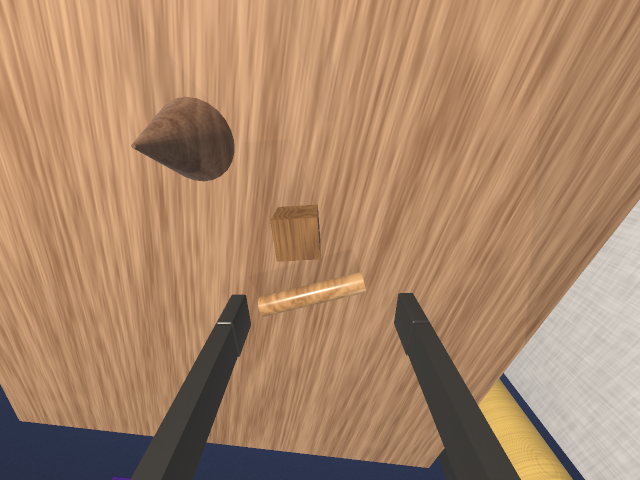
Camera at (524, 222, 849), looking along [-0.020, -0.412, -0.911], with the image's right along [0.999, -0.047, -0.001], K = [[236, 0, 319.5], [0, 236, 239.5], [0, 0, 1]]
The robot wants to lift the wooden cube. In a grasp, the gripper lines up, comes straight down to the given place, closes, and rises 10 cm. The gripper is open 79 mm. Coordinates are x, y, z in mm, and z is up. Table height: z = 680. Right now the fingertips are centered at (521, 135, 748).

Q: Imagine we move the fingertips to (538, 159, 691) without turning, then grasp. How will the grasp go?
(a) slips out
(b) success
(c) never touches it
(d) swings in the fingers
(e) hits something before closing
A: e

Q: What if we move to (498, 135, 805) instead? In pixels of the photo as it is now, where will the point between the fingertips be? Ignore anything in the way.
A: (251, 431)

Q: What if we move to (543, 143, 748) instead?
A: (364, 297)

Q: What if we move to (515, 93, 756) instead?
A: (314, 376)

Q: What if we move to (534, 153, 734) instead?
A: (343, 265)

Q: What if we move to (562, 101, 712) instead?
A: (379, 310)

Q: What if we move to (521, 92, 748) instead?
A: (325, 365)

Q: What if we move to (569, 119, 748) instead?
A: (409, 329)

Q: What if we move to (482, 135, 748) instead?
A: (250, 312)
